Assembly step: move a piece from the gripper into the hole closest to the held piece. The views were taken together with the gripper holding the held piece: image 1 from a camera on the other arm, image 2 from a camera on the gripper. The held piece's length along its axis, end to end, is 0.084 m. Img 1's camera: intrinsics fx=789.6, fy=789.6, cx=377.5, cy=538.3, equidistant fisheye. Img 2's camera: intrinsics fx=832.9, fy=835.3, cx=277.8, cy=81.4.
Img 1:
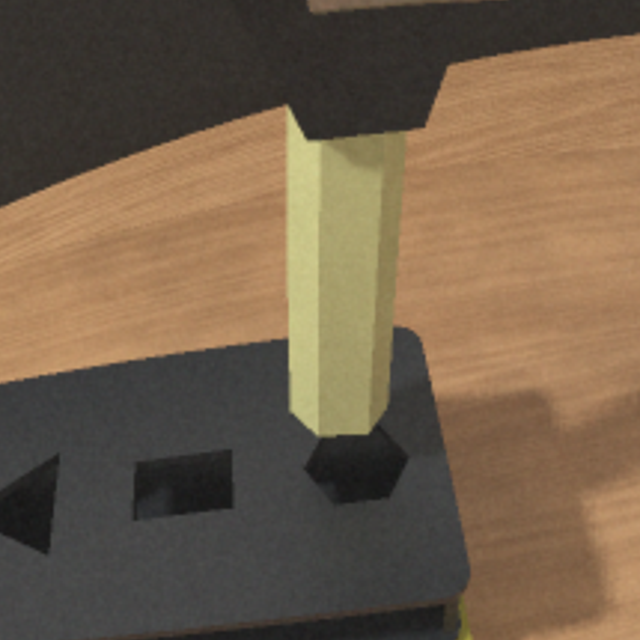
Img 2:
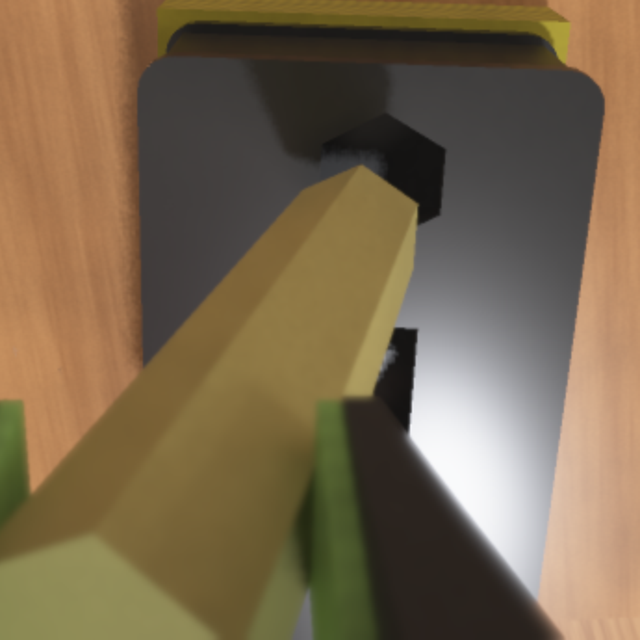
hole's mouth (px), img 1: (356, 462)
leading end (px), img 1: (339, 408)
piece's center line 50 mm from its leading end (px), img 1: (345, 186)
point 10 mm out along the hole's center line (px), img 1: (354, 435)
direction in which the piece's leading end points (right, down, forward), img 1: [-0.05, 0.69, 0.72]
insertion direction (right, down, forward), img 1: [0.02, 0.50, 0.87]
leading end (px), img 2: (357, 229)
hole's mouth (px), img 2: (381, 180)
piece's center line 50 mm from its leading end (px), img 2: (263, 393)
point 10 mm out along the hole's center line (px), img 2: (386, 204)
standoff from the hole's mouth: 13.9 mm
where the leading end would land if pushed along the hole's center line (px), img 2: (353, 193)
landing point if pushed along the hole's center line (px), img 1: (343, 447)
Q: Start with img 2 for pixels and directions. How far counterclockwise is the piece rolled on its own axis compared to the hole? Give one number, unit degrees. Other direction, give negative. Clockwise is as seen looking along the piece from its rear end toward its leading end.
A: 0
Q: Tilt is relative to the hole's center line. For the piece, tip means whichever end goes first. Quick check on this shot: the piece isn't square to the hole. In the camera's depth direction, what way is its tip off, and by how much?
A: Away from the camera, 8°
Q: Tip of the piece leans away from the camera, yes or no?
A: Yes
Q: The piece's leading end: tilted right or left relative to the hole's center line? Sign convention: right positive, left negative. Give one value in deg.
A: +12
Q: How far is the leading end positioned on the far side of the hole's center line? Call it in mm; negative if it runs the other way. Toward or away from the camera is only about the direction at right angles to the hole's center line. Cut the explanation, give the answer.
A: +1.7
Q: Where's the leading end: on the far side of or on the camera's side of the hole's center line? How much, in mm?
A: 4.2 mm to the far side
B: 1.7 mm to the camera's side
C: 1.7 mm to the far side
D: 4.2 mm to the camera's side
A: C
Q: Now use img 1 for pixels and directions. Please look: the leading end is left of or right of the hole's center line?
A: left
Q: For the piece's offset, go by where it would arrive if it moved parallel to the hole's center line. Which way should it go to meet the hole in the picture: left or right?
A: Right
